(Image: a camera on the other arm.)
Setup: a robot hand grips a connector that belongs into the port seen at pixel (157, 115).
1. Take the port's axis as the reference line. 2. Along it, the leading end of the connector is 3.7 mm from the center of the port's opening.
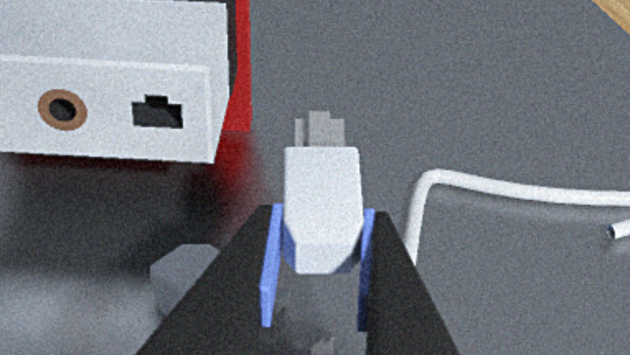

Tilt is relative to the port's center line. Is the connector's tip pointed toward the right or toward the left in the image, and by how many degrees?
Toward the left, 5°
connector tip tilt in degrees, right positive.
-5
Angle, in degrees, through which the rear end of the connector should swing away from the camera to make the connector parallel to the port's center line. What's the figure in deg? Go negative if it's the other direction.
1
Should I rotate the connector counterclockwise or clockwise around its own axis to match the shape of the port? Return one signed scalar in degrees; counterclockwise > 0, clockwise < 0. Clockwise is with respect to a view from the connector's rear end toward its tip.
0
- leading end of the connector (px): (319, 129)
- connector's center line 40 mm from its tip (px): (322, 235)
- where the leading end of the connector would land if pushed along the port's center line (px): (320, 121)
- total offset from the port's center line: 40 mm
